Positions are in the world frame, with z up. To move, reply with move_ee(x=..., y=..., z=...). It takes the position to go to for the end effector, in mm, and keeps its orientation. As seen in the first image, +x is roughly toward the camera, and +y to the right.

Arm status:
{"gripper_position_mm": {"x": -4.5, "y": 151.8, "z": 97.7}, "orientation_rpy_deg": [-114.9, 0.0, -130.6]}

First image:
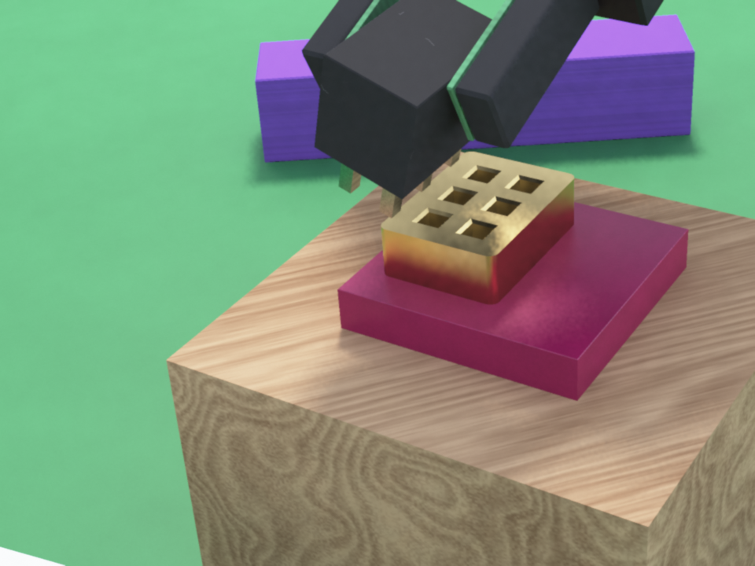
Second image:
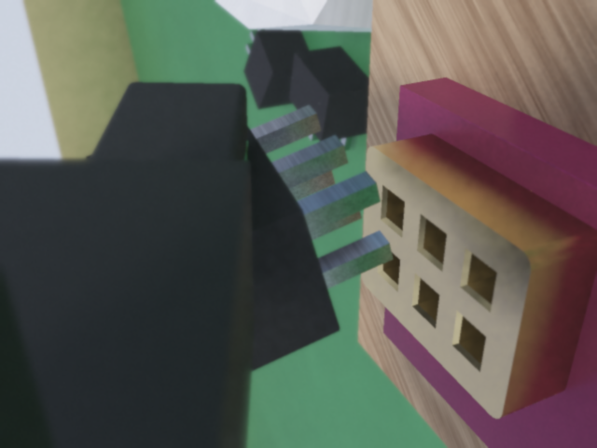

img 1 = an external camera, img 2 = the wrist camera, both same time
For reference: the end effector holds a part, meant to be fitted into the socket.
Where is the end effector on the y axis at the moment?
151.8 mm
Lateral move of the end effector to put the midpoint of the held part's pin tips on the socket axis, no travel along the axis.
move_ee(x=-4.6, y=170.7, z=97.7)
